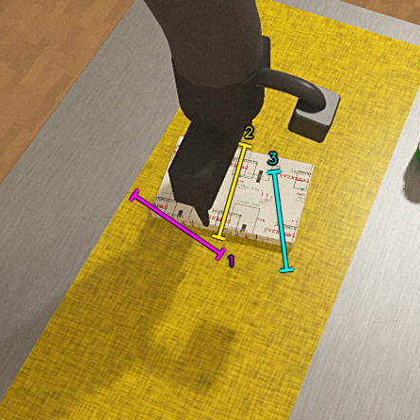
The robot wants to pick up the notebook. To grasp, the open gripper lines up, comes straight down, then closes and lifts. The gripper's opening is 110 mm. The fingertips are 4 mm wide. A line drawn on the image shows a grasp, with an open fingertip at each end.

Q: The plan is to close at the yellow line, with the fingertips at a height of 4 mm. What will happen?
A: It's held firmly, and lifts cleanly.
